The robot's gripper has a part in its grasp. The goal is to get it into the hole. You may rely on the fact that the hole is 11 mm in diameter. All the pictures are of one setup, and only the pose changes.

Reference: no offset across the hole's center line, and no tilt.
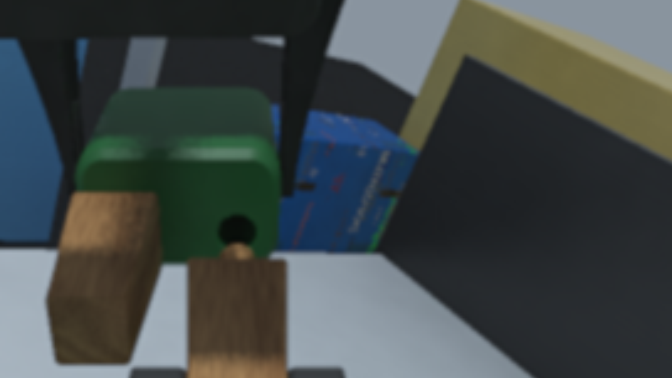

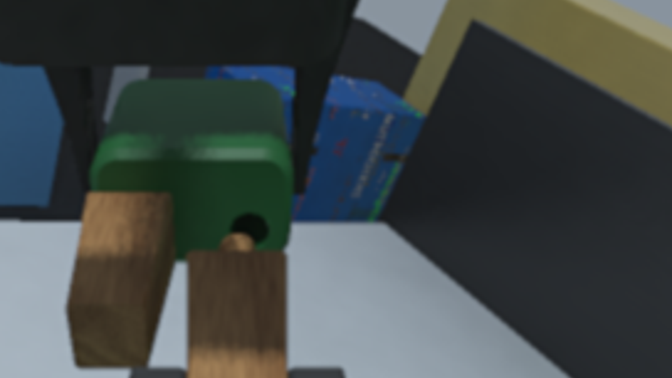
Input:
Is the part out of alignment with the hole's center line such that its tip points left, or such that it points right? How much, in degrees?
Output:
0.0°
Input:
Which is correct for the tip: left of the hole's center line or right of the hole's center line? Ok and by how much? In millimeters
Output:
Left, 3 mm
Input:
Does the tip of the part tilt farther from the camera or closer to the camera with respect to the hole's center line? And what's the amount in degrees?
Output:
0.0°
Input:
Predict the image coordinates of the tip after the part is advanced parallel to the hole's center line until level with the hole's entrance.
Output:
[237, 216]

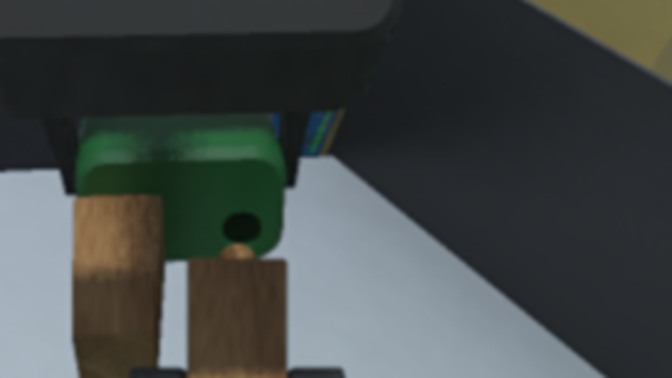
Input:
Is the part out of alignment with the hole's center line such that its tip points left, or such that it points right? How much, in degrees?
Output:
Right, 3.7°
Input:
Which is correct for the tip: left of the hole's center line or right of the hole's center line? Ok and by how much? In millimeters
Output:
Left, 3 mm
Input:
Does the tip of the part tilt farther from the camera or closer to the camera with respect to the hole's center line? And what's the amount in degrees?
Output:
Farther, 8.6°
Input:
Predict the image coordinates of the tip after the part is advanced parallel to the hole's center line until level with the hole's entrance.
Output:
[232, 230]

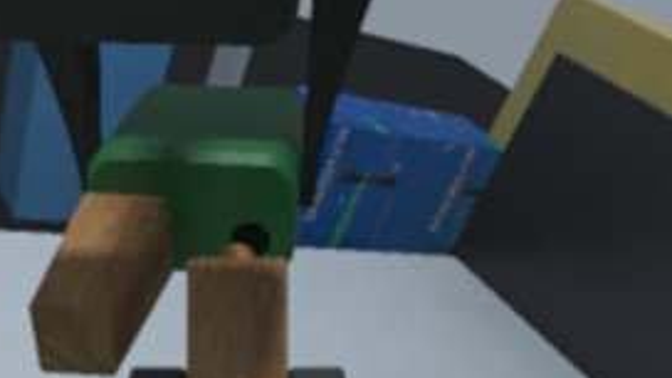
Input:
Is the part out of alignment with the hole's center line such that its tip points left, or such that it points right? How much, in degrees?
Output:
Left, 6.2°
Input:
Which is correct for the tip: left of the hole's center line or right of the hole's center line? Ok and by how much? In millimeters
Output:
Left, 2 mm
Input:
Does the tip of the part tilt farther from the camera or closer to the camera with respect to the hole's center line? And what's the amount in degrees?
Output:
Farther, 2.1°
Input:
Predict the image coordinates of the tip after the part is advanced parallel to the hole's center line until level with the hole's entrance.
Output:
[240, 247]

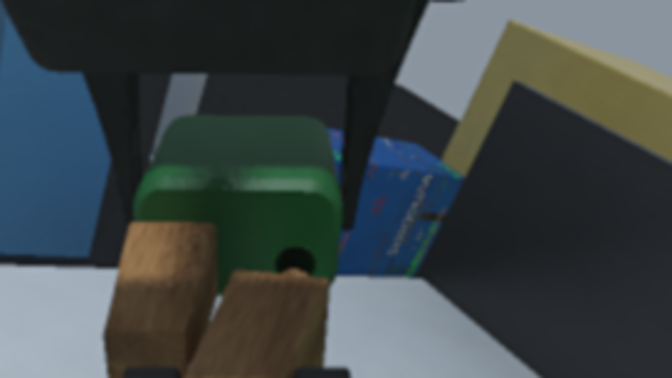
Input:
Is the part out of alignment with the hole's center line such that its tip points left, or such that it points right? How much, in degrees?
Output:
Right, 10.0°
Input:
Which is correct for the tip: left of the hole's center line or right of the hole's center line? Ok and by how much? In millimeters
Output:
0 mm
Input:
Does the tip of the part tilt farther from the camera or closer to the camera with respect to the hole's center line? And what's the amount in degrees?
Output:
Farther, 5.3°
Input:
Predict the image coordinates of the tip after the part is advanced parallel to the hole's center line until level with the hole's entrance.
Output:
[294, 271]

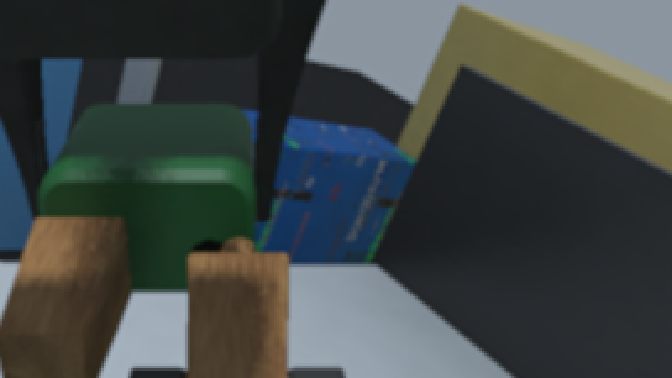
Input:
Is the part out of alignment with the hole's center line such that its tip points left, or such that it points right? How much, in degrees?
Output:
Right, 0.4°
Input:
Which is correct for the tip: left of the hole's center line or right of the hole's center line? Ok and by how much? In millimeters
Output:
Right, 8 mm
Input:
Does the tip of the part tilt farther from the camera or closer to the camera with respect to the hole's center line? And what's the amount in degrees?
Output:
Closer, 2.3°
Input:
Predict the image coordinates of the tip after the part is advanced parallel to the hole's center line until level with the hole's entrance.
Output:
[239, 251]

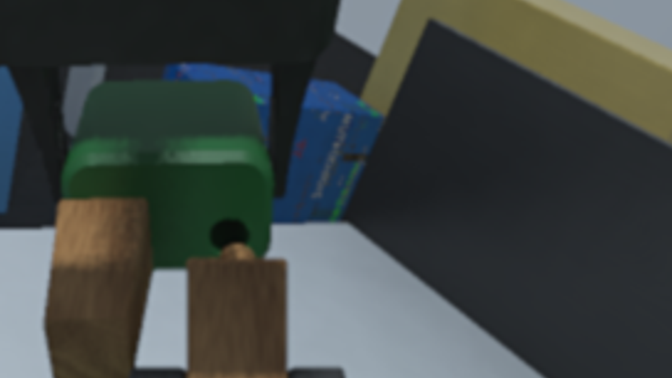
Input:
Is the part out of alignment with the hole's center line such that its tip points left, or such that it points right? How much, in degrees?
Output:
Right, 2.9°
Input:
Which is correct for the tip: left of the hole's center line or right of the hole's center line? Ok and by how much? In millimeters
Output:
Right, 1 mm
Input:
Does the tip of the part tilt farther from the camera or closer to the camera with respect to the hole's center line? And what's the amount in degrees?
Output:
Farther, 2.8°
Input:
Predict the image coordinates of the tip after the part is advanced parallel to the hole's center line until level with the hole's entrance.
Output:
[234, 239]

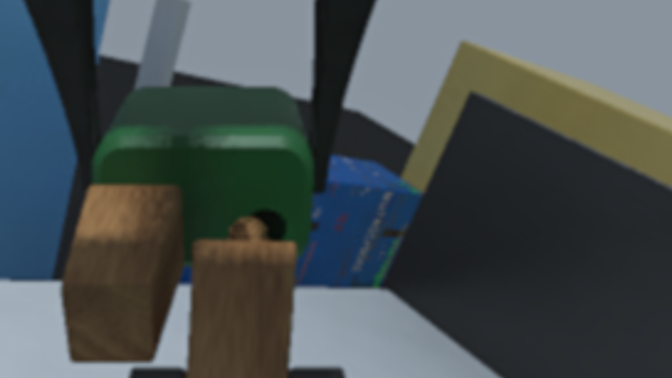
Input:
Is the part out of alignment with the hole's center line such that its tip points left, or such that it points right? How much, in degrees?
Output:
Right, 3.3°
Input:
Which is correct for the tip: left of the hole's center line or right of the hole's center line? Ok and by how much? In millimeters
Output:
Left, 5 mm
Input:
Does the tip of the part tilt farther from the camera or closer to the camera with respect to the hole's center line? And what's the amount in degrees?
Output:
Closer, 9.9°
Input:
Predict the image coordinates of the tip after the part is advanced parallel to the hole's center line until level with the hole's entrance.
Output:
[248, 230]
